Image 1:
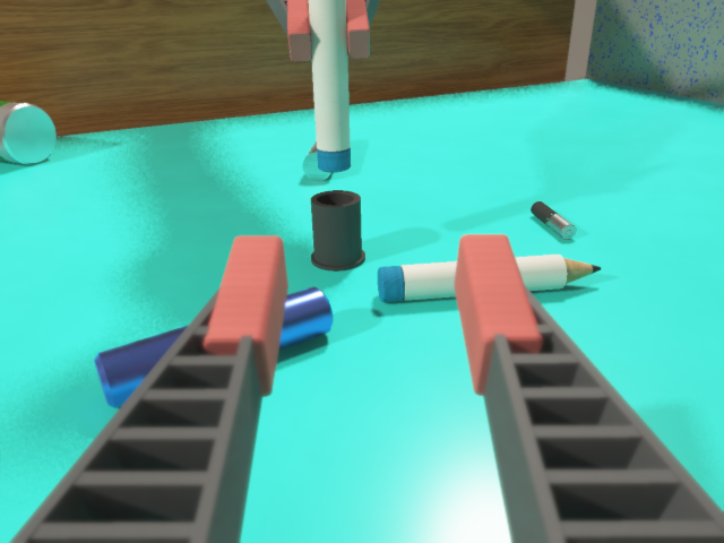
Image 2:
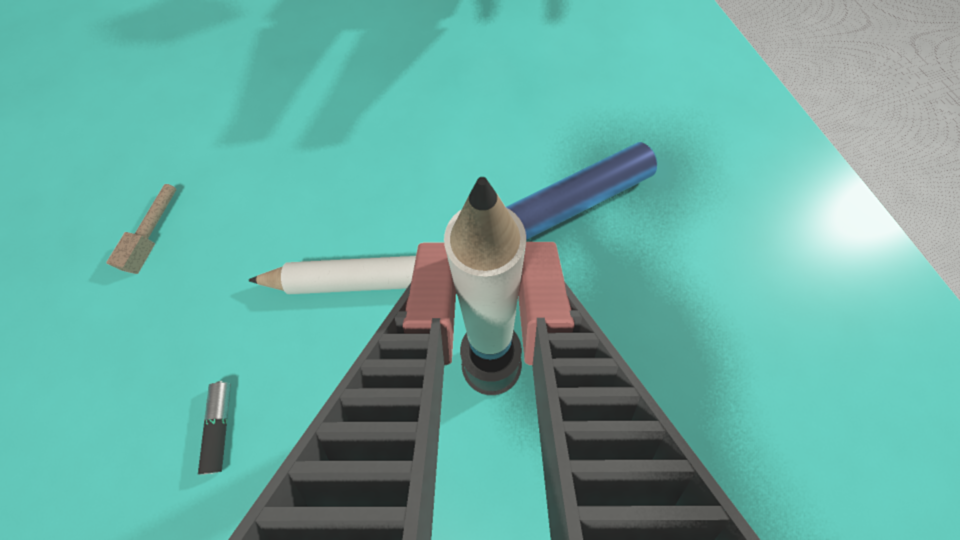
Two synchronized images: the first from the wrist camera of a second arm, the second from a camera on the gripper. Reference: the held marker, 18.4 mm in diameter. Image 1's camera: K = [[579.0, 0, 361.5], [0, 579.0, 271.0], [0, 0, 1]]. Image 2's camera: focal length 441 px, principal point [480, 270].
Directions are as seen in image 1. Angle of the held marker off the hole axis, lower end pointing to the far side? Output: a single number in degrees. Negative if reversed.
0

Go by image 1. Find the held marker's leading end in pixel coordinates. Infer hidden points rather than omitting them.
[334, 168]

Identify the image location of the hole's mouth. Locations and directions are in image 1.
[335, 198]

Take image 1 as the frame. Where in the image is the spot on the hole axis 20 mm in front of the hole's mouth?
[334, 164]

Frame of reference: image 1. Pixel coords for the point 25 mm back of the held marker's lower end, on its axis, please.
[332, 123]

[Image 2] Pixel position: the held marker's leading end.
[490, 338]

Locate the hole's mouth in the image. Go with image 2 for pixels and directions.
[490, 350]

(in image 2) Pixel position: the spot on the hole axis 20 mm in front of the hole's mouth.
[490, 340]

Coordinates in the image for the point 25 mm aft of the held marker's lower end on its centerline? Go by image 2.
[489, 322]

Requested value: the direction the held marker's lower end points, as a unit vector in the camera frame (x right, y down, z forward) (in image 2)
[0.03, 0.38, 0.93]

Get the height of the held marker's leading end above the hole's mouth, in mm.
18

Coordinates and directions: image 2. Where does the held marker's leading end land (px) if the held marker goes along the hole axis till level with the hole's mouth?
[490, 347]

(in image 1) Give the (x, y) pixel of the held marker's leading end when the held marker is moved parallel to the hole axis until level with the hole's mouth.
[335, 199]
